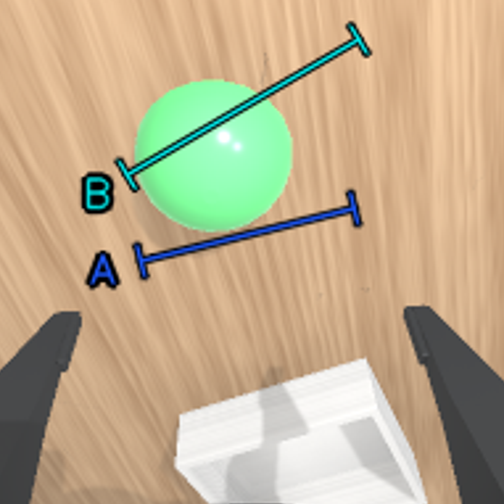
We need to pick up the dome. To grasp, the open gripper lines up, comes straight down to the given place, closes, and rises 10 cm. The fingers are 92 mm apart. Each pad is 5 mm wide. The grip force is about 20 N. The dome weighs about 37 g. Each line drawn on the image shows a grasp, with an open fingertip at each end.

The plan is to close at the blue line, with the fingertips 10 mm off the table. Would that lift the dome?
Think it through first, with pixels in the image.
Open fingertips: (140, 261) and (354, 208)
Way in: clear.
Between the pads: nothing. They close 4 mm to the side of it.
Answer: No
